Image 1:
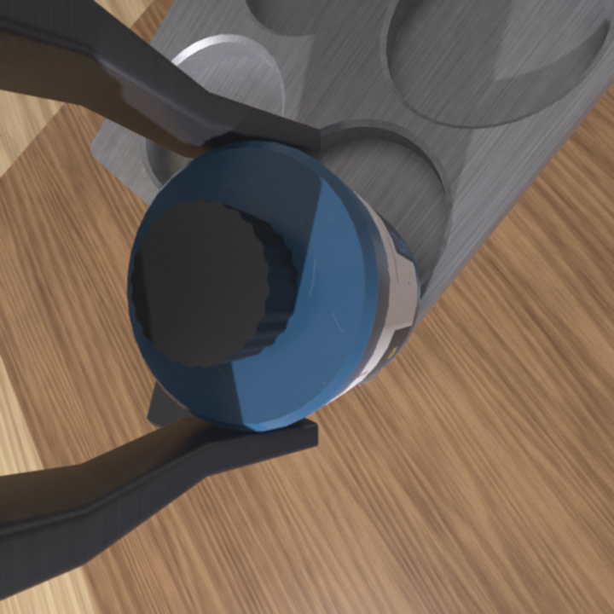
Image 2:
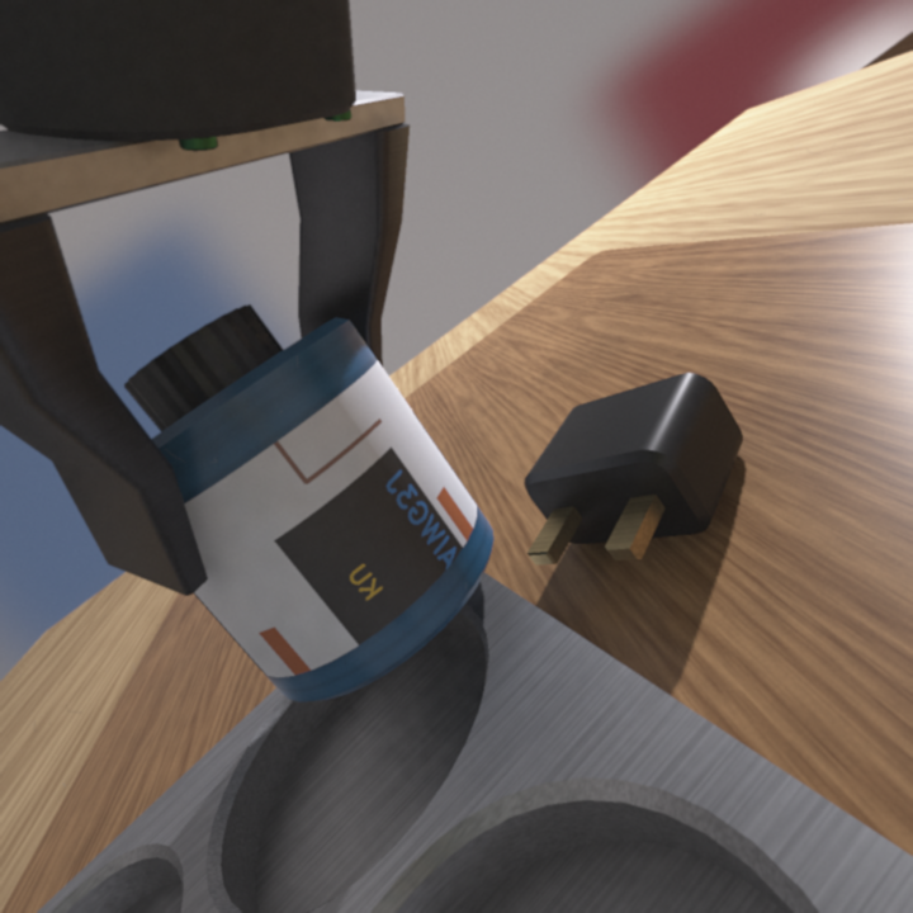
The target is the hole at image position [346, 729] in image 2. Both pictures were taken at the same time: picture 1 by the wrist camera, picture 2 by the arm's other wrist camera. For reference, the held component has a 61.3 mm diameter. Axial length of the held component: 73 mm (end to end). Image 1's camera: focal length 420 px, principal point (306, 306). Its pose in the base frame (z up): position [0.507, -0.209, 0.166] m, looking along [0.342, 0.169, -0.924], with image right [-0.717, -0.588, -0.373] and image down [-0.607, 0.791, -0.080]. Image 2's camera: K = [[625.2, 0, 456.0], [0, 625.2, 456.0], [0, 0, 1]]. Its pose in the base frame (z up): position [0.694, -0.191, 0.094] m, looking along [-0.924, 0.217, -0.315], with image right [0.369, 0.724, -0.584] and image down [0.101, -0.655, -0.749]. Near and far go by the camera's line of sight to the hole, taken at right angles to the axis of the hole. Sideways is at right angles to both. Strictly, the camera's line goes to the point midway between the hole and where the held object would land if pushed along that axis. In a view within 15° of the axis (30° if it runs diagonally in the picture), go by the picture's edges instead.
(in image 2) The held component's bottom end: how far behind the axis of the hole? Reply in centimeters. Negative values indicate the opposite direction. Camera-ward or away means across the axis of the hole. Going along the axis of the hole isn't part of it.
1.24
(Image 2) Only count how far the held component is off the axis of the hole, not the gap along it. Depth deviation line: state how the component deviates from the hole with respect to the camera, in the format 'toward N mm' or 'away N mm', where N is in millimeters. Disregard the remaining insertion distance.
away 12.4 mm
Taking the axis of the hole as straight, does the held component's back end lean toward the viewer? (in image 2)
no
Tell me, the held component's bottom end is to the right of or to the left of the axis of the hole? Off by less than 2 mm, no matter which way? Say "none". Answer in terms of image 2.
right
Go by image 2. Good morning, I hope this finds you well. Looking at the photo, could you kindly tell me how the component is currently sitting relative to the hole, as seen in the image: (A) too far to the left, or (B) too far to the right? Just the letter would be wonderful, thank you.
B
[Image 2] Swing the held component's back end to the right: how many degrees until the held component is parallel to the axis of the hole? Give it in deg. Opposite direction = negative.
-4
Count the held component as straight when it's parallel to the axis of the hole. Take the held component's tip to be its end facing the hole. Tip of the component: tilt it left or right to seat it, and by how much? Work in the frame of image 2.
Right by 4°
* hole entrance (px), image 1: (345, 218)
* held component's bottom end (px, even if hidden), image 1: (329, 293)
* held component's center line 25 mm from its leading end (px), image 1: (300, 291)
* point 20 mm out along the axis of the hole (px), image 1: (327, 200)
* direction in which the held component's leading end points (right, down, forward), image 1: [0.38, 0.00, 0.92]
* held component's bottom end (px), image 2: (389, 603)
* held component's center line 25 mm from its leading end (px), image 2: (327, 523)
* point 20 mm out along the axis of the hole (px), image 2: (283, 669)
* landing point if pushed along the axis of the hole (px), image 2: (408, 624)
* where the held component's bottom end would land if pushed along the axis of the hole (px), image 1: (336, 295)
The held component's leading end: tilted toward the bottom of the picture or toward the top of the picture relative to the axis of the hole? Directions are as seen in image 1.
up
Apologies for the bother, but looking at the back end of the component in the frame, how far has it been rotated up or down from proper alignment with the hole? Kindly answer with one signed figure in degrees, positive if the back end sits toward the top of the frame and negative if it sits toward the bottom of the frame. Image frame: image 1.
-5°
